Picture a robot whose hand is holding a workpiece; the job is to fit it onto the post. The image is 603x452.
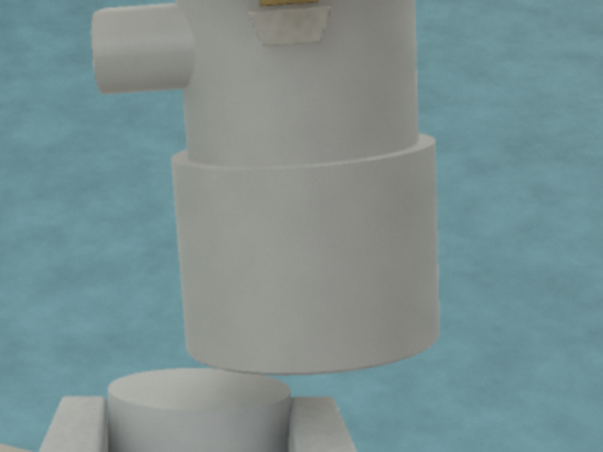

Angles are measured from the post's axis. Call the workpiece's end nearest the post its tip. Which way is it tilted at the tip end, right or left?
right

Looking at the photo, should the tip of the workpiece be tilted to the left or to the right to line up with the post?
To the left.

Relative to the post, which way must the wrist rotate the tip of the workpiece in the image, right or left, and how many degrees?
Left, 5 degrees

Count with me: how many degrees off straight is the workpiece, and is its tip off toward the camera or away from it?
3 degrees, away from the camera.

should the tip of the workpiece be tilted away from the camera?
no

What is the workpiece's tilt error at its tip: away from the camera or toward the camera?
The tip is off by 3° away from the camera.

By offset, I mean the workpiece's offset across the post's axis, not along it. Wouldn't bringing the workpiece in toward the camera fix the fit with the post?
No

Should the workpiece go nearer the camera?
No

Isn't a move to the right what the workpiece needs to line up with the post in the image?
No
